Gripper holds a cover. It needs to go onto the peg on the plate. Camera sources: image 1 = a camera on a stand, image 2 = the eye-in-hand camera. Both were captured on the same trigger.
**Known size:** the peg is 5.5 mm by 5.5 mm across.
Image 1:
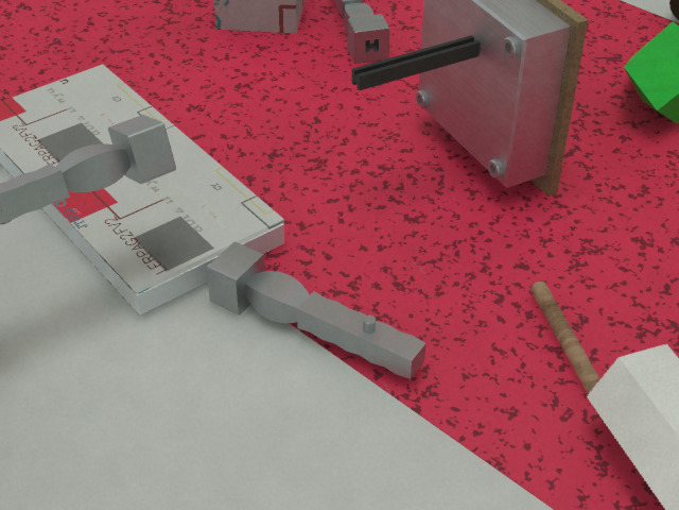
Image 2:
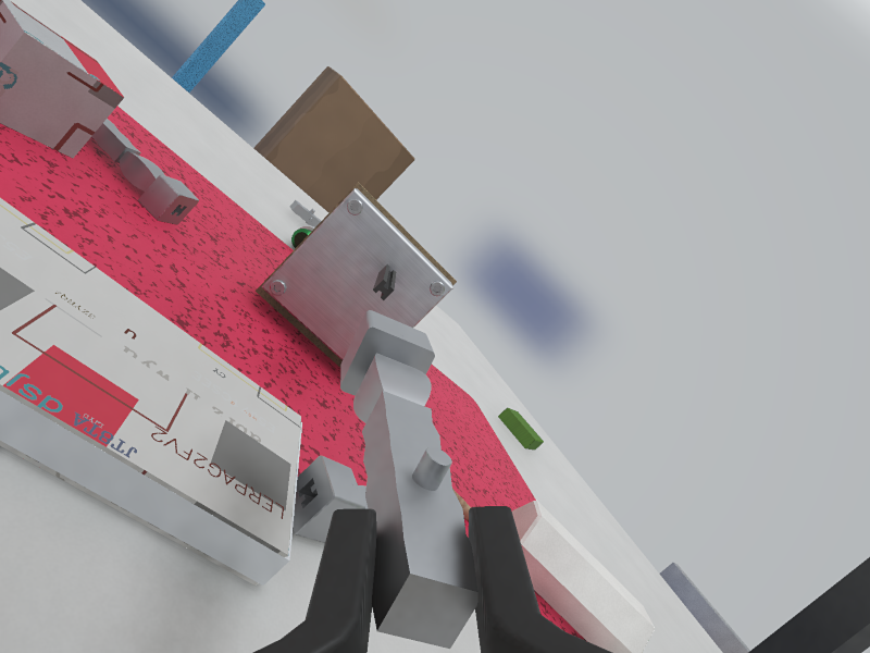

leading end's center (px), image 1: [159, 142]
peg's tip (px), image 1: [355, 79]
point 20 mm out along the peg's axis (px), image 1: [301, 95]
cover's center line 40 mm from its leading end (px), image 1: [37, 189]
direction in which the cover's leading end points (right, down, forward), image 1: [0.81, -0.39, 0.44]
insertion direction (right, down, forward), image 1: [0.88, -0.31, 0.35]
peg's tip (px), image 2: [383, 290]
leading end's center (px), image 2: [384, 350]
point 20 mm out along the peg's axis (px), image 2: [381, 300]
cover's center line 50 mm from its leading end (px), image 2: [406, 477]
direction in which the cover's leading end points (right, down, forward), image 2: [-0.16, -0.33, 0.93]
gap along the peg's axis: 6.99 cm
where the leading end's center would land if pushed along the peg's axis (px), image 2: [391, 296]
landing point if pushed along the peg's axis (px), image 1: [361, 84]

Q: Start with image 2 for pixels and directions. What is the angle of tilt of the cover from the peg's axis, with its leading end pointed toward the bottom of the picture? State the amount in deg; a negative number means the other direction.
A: -6

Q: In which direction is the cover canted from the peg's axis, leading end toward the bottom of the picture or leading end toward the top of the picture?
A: up

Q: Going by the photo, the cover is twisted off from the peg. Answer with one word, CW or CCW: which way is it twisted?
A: CCW

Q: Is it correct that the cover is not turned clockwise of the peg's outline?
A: Yes

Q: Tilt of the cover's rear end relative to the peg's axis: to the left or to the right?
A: right

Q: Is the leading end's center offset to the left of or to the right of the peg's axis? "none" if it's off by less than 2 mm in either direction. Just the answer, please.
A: right

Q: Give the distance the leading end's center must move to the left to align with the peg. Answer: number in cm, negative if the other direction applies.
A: 0.28

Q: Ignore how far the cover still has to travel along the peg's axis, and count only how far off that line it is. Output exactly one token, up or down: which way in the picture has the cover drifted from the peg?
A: down

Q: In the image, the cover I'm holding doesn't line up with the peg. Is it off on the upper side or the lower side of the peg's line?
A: lower

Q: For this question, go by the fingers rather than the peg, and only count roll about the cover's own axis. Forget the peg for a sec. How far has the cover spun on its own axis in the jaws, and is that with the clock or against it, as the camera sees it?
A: 27 degrees with the clock

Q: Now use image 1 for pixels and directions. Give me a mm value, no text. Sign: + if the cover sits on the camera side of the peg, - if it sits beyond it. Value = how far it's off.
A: 3.1

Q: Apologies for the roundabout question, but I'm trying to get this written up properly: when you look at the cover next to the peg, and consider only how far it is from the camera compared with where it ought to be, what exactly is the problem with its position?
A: It's too close to the camera
